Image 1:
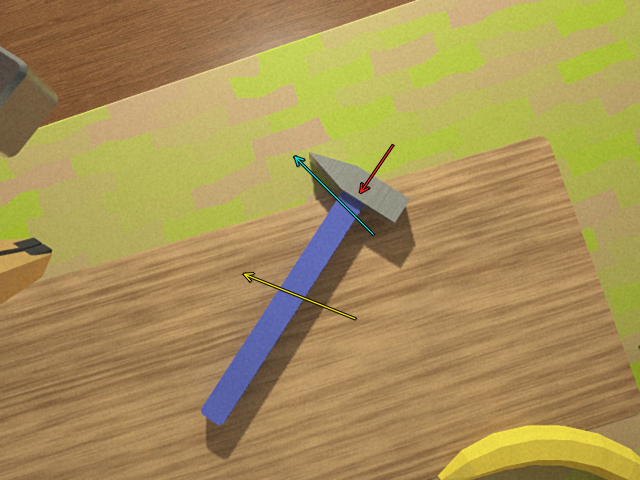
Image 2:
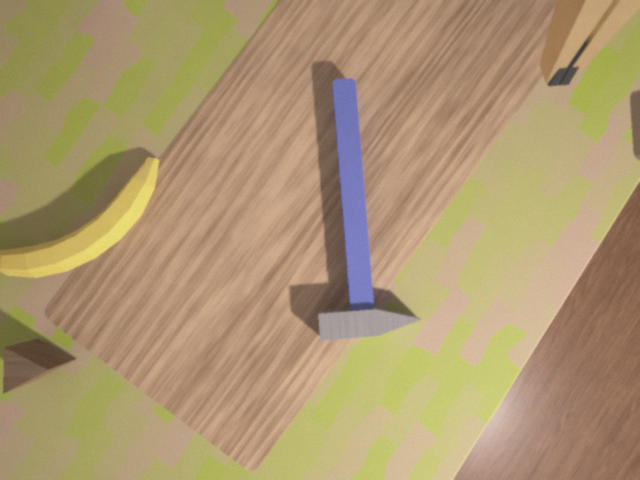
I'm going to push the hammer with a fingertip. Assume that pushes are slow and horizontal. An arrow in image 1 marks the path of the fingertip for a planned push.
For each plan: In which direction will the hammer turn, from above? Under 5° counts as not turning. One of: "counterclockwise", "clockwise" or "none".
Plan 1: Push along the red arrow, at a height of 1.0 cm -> none
